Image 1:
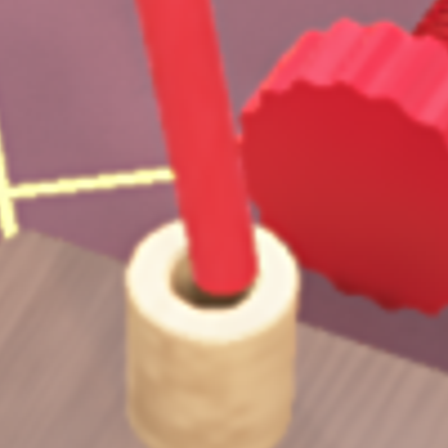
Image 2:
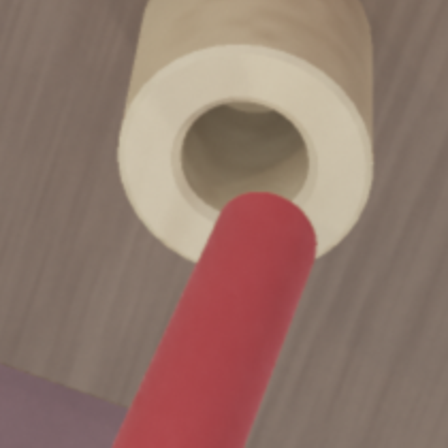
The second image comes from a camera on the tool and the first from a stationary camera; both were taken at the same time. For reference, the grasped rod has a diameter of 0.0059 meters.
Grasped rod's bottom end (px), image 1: (226, 268)
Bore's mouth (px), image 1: (212, 275)
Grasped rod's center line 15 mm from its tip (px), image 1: (201, 144)
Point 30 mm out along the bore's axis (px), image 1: (219, 25)
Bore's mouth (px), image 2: (244, 163)
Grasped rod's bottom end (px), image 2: (265, 238)
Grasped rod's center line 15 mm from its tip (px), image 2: (209, 373)
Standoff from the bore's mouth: 4 mm
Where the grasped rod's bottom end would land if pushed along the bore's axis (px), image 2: (268, 206)
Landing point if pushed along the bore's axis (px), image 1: (225, 299)
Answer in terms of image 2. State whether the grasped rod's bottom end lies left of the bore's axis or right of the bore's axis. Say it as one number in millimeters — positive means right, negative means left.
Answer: 2
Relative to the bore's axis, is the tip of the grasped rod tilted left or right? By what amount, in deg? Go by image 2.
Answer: 9.1 degrees right
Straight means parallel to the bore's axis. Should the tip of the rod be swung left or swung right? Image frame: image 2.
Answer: It should be swung left.
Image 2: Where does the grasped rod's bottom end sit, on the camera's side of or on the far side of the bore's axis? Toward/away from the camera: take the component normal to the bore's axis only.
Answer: Far side
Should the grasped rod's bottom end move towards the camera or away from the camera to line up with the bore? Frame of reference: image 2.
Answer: Towards
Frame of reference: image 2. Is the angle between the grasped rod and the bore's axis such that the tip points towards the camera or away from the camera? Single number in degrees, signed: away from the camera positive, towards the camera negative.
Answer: -0.8
